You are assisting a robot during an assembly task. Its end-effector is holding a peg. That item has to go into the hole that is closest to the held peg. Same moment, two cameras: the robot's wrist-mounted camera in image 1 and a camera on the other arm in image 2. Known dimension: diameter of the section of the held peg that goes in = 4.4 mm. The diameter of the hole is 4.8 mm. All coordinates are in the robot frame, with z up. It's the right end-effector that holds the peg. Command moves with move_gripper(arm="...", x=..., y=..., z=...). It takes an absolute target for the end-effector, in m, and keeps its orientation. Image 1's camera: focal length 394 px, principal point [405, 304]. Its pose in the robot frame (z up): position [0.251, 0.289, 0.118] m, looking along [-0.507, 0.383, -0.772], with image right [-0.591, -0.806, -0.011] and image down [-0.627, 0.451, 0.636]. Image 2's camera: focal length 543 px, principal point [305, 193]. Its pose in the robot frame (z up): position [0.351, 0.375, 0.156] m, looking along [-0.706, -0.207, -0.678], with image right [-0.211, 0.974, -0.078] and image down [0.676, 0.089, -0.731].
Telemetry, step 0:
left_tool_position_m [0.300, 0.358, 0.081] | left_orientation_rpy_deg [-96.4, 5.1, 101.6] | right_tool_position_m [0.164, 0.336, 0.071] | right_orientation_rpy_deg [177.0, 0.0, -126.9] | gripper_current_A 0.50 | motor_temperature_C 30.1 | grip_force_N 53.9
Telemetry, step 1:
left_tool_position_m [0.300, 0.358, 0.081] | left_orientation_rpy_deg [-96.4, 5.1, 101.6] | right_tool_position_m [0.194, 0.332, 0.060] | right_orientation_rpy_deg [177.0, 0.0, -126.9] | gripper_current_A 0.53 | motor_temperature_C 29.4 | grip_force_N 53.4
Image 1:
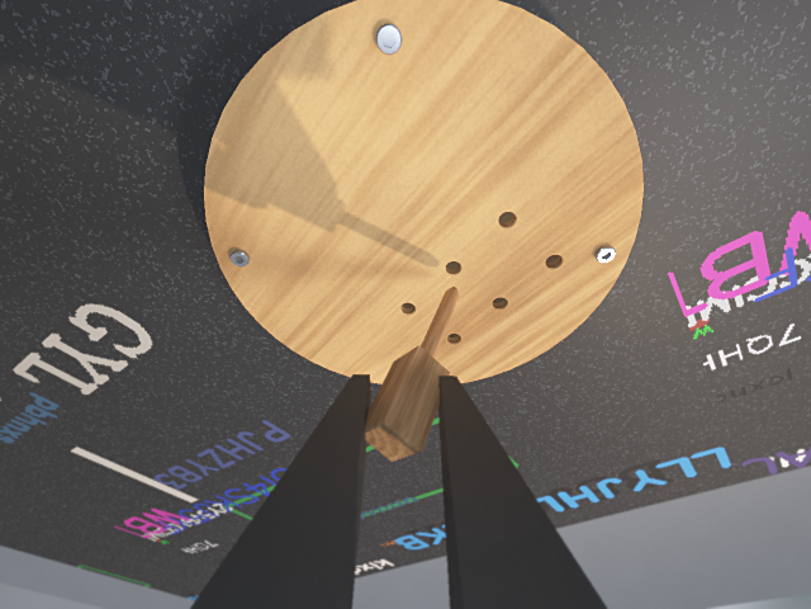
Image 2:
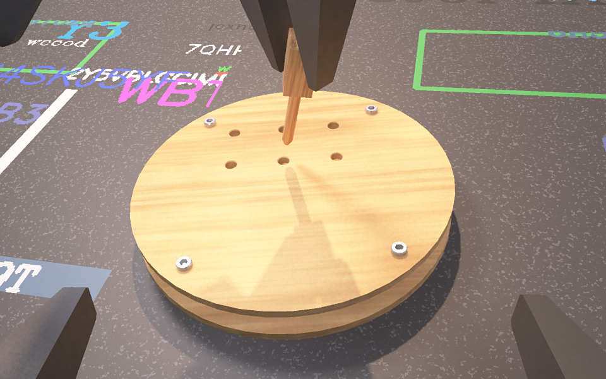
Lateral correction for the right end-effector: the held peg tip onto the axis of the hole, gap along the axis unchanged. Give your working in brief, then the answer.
Now at [0.194, 0.332, 0.060]
Move by [0.002, -0.002, 0.000]
x: 0.194 + 0.002 = 0.196
y: 0.332 - 0.002 = 0.330
z: 0.060 + 0.000 = 0.060
Answer: move_gripper(arm="right", x=0.196, y=0.330, z=0.060)

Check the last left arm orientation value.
[-96.4, 5.1, 101.6]
